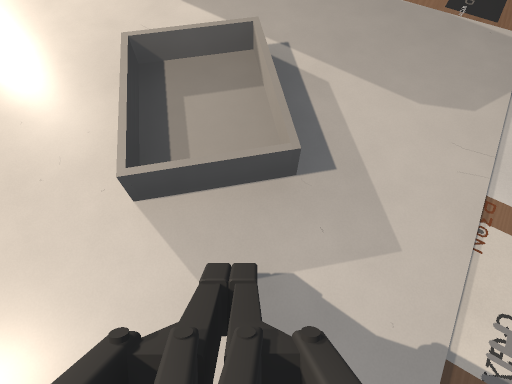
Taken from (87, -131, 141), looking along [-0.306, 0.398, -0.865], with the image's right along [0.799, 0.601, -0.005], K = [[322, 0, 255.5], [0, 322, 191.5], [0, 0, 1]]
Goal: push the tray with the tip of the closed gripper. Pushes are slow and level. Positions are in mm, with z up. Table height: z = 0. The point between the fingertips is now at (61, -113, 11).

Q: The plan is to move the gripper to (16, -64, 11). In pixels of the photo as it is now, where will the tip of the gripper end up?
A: (223, 153)

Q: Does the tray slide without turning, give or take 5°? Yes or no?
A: Yes

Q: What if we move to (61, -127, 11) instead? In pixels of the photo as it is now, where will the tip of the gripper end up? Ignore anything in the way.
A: (208, 319)

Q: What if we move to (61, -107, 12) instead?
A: (241, 275)

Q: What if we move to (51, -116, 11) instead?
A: (207, 279)
